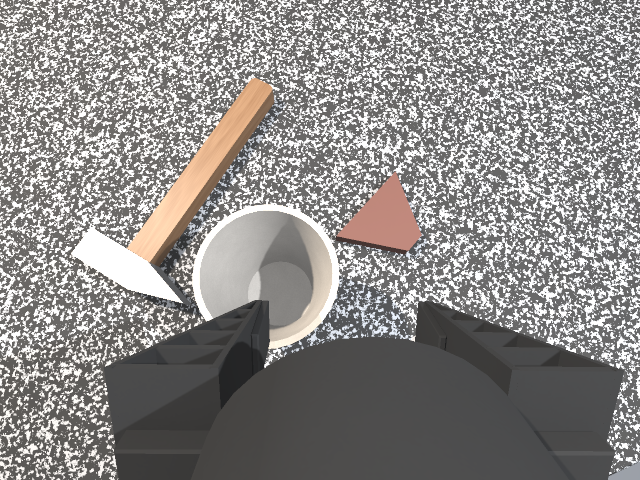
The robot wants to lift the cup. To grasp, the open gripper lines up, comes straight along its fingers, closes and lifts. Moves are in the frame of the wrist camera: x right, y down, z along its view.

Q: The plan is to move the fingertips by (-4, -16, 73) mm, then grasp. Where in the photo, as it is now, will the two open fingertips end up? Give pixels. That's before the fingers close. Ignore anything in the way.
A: (279, 264) and (375, 265)

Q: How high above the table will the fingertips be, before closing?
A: 81 mm

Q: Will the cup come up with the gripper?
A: Yes.

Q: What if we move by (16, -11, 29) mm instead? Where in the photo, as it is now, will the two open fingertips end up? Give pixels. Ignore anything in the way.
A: (315, 283) and (436, 284)

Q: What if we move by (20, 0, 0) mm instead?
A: (325, 321) and (471, 322)

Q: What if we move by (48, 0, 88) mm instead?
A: (370, 289) and (460, 290)

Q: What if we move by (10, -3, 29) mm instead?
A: (301, 299) and (422, 300)

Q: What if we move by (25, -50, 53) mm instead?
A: (334, 198) and (440, 199)

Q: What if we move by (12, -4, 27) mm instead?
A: (304, 299) and (427, 300)

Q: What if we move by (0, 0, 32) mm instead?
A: (278, 306) and (398, 307)
